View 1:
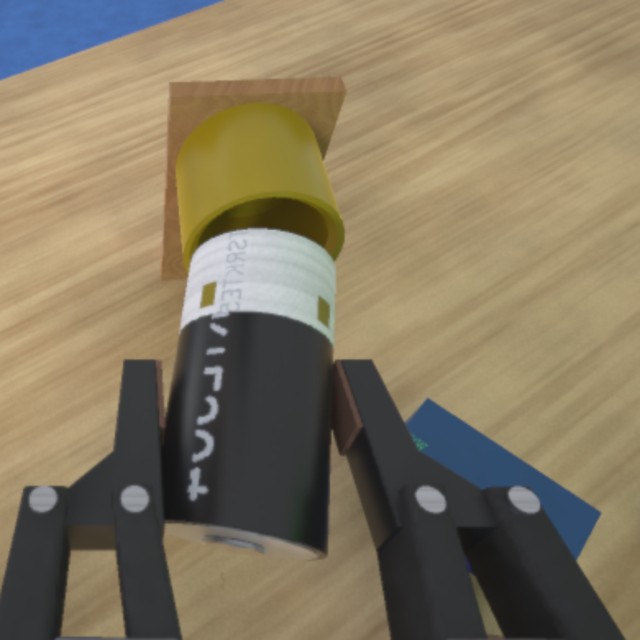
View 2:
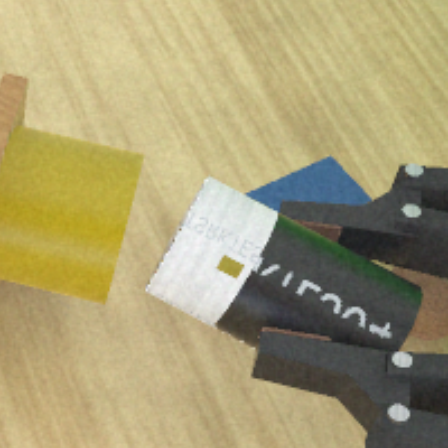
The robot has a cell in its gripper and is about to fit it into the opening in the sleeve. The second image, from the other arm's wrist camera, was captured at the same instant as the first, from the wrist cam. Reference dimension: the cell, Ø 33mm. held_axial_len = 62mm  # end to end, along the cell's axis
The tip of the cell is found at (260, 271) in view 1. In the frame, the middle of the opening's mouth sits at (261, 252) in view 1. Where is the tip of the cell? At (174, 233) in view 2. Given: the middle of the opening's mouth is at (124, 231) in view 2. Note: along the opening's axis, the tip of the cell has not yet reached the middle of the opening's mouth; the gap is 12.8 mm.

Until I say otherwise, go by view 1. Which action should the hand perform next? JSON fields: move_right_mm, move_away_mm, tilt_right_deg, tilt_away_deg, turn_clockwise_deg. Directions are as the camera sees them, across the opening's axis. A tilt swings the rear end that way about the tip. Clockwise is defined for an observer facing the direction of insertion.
{"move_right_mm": 1.2, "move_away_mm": 8.1, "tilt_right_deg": 13, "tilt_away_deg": -5, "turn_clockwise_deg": 0}
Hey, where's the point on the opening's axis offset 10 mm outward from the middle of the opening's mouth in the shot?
(267, 281)
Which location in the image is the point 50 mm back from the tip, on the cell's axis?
(239, 483)
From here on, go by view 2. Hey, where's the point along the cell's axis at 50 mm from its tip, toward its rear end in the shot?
(345, 323)
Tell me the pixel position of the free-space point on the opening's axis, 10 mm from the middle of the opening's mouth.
(160, 239)
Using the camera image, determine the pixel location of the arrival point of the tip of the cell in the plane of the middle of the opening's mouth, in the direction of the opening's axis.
(127, 222)
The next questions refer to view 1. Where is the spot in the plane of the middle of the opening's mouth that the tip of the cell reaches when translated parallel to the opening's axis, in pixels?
(253, 232)
